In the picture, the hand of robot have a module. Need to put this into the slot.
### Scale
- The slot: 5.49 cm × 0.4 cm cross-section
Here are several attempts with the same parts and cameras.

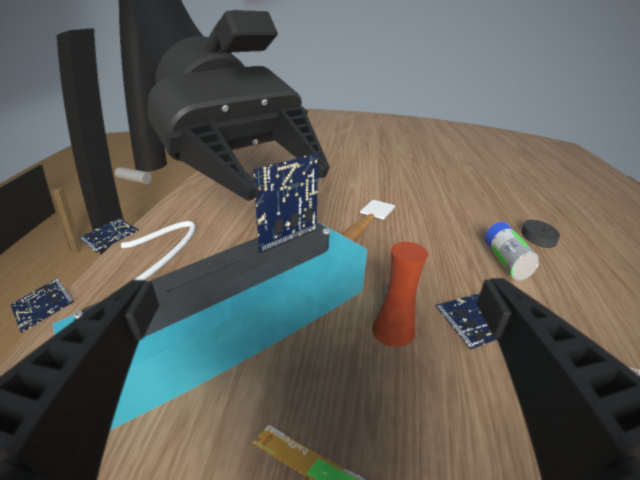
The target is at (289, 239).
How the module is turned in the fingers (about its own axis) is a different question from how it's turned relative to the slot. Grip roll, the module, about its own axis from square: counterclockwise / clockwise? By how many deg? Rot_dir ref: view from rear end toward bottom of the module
0°
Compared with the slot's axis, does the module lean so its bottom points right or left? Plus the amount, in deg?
0°
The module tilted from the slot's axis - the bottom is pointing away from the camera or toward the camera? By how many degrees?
0°
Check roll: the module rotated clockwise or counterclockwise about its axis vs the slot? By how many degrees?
0°

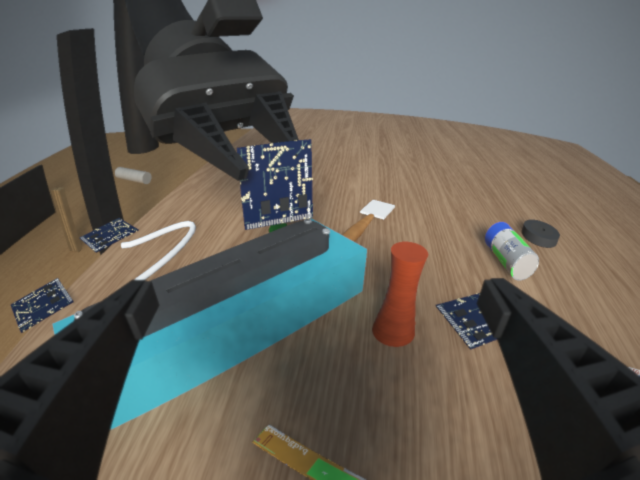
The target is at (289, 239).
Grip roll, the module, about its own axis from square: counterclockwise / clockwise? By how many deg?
19° clockwise
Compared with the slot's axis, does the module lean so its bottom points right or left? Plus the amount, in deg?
2° right
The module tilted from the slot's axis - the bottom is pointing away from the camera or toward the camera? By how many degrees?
3° toward
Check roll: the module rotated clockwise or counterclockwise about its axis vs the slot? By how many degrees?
19° clockwise

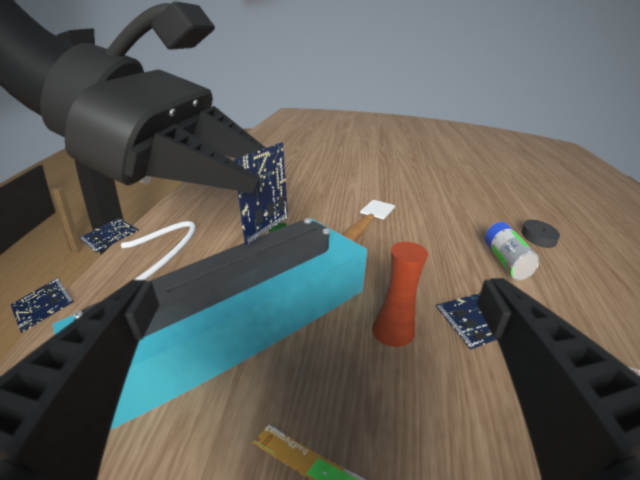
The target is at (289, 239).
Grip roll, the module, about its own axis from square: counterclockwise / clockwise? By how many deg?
22° clockwise
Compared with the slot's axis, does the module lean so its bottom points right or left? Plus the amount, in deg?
2° right
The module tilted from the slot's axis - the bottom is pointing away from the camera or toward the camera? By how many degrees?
4° toward
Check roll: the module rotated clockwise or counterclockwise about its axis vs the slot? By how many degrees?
20° counterclockwise

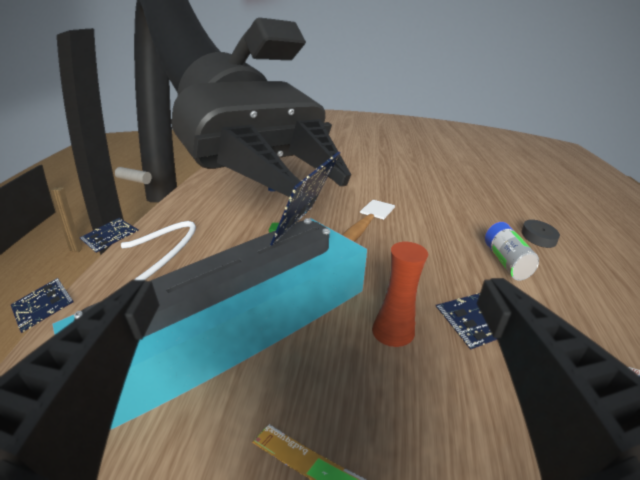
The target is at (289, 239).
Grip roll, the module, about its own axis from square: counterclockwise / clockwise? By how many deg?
21° counterclockwise
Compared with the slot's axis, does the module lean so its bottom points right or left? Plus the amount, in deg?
17° left
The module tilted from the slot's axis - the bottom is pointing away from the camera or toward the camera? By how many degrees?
23° away
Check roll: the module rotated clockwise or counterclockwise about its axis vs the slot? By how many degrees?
19° counterclockwise

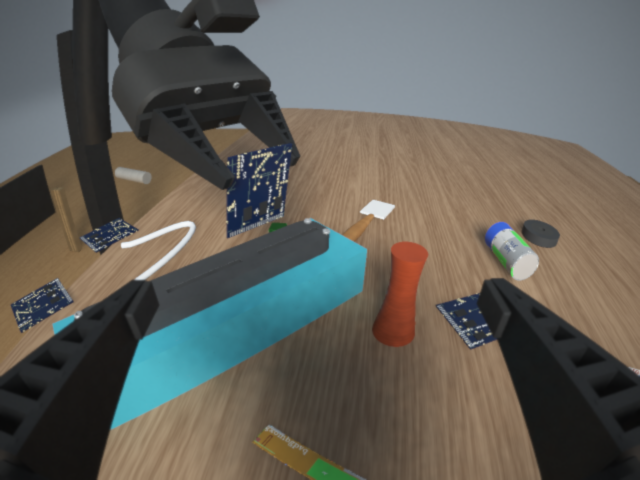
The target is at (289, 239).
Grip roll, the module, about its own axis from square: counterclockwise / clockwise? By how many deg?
4° clockwise
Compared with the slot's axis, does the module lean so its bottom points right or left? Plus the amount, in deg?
7° left
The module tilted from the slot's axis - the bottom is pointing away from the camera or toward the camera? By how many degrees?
5° away
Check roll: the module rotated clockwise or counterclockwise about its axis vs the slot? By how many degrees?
5° counterclockwise

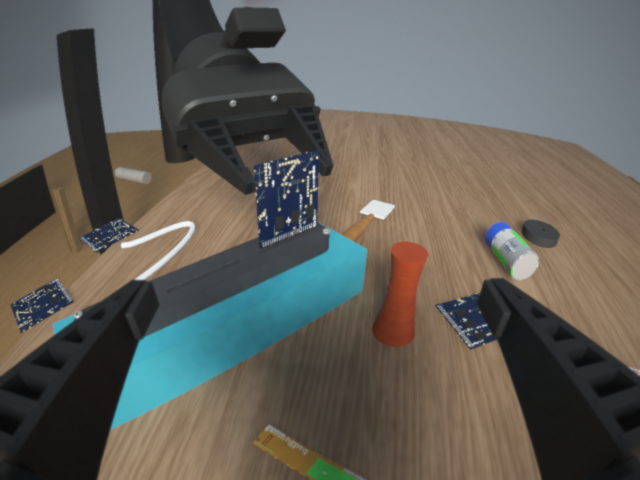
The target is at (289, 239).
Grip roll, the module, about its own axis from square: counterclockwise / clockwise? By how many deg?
7° counterclockwise
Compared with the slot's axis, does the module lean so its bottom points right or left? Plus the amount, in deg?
0°
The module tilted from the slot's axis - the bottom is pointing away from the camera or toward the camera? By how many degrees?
0°
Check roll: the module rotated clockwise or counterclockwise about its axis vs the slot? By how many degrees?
0°

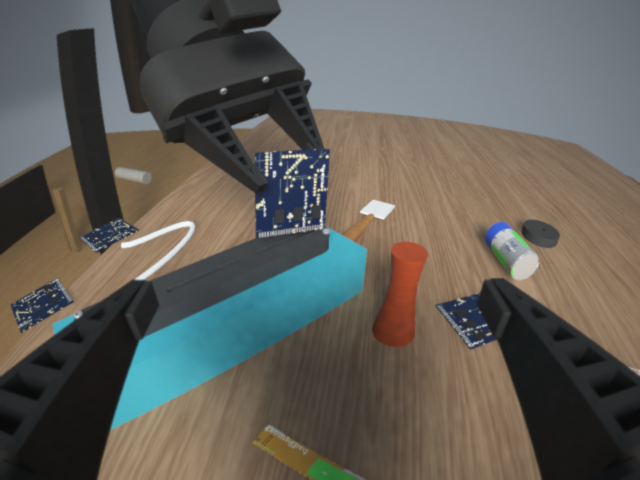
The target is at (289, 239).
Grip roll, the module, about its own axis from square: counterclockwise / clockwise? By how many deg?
16° clockwise
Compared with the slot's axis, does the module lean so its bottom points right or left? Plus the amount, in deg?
2° left
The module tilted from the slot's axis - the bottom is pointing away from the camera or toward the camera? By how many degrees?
4° toward
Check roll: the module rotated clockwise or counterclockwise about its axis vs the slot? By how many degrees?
17° clockwise

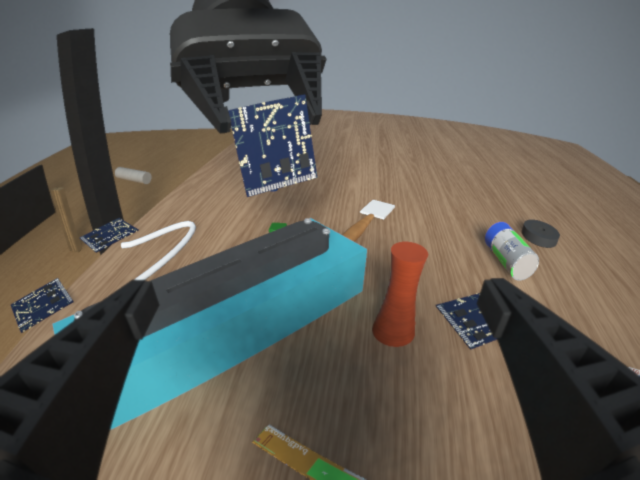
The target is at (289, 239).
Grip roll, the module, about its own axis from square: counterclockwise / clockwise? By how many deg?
1° clockwise
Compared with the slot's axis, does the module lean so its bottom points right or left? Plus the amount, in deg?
9° right
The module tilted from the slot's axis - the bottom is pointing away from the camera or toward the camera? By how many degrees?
4° toward
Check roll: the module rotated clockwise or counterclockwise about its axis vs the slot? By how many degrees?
18° clockwise
